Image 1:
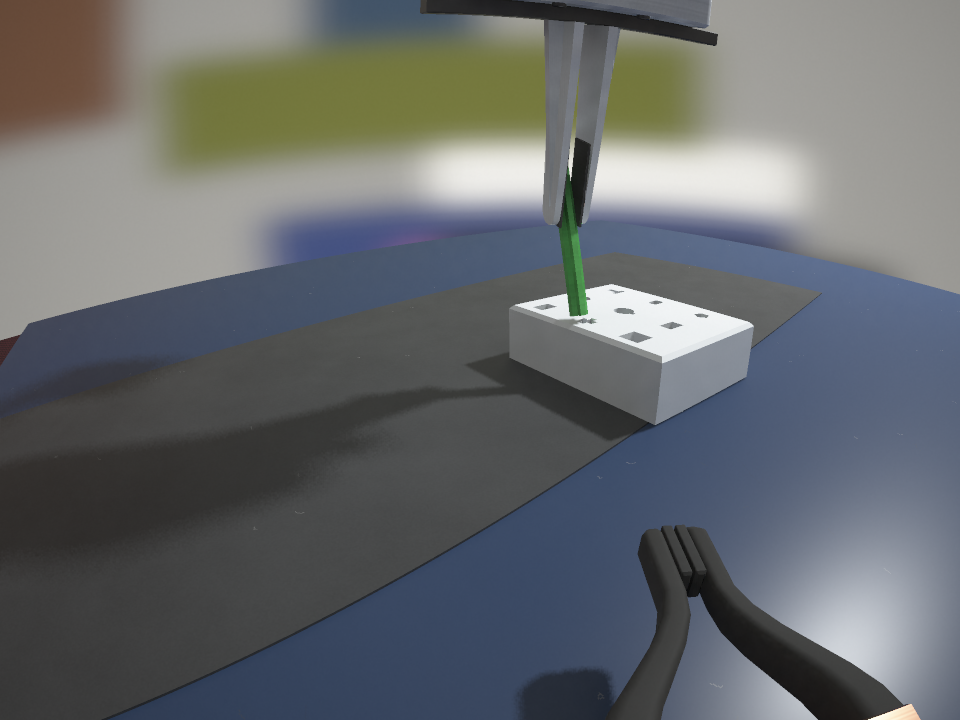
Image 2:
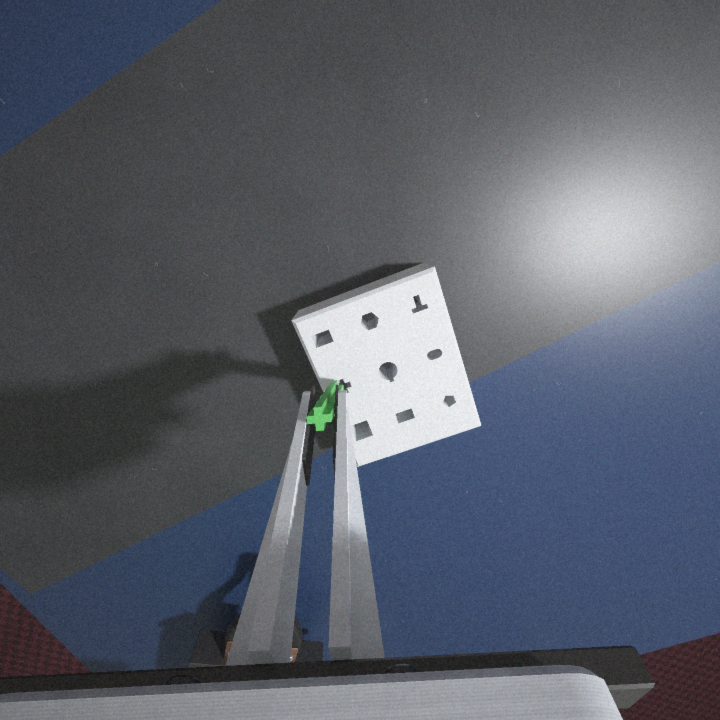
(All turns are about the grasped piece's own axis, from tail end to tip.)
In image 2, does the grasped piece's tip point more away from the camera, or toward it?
away

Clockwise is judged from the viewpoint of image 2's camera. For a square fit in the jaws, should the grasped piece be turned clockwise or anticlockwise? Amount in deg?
4.3 degrees clockwise
